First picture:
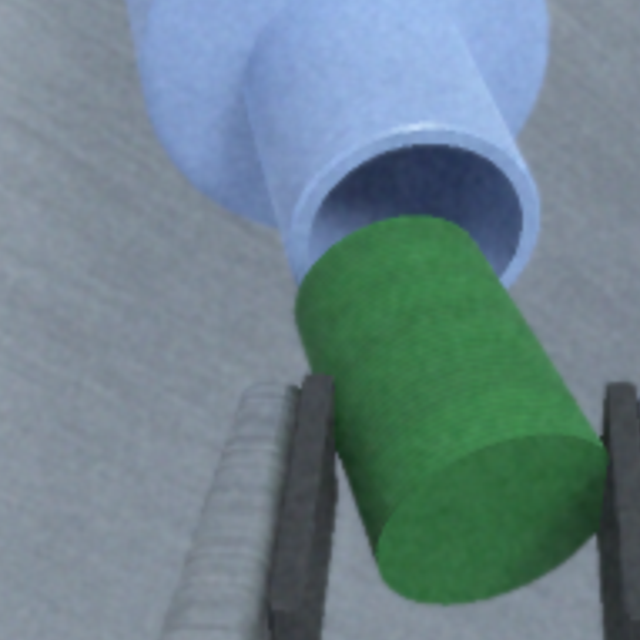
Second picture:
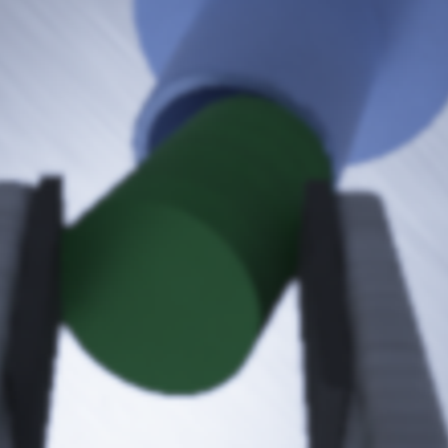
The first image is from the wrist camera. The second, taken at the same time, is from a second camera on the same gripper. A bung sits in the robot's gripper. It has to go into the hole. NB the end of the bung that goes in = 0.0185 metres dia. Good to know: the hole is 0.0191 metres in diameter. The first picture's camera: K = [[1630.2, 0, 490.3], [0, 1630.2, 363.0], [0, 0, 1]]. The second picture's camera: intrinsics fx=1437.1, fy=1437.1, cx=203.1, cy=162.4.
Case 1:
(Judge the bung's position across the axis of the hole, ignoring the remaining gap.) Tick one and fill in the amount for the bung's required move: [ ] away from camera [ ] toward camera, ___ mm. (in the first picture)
Toward camera, 1.2 mm
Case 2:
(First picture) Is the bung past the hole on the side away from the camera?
Yes
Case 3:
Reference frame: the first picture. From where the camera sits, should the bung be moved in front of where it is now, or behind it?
in front
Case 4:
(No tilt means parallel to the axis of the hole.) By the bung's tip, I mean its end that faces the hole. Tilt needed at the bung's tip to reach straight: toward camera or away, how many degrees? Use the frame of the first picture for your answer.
Away, 9°
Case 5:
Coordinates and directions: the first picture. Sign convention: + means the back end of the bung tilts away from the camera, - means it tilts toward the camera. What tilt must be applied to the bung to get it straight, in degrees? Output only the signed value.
-9
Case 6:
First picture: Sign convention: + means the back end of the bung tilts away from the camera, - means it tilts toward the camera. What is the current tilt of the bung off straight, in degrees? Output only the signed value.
+9
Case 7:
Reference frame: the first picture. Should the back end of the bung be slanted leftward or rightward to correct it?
It should be slanted leftward.
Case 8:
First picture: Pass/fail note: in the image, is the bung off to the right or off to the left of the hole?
Off to the left
